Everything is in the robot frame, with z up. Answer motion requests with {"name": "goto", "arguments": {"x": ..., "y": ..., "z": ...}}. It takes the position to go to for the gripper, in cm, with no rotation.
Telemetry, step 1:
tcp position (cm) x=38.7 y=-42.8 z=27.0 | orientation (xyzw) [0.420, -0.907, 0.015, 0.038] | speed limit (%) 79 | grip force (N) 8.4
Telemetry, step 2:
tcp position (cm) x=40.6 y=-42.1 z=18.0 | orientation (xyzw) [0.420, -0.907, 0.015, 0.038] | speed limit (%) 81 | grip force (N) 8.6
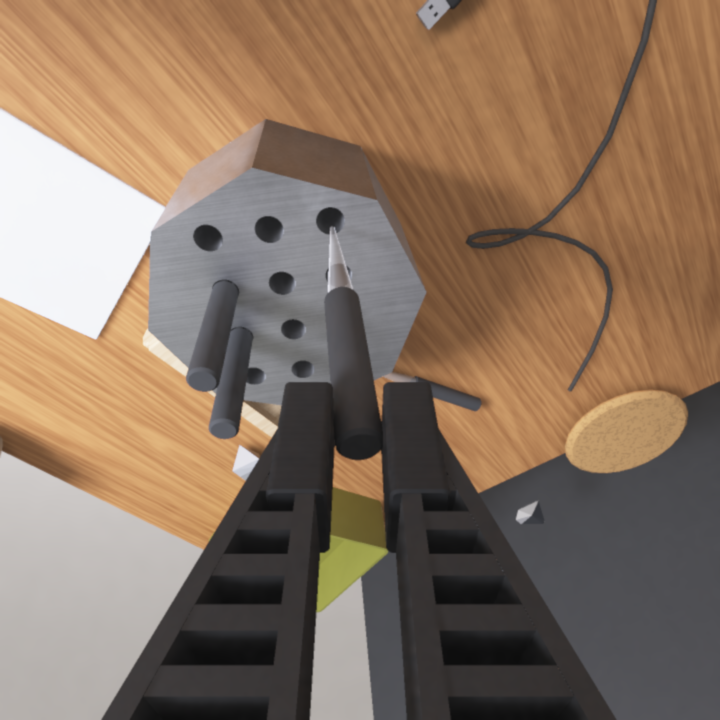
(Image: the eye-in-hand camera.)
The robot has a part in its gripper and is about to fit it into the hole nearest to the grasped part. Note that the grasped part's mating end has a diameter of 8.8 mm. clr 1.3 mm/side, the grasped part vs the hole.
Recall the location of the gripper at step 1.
x=38.7 y=-42.8 z=27.0
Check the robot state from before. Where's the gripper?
x=40.6 y=-42.1 z=18.0
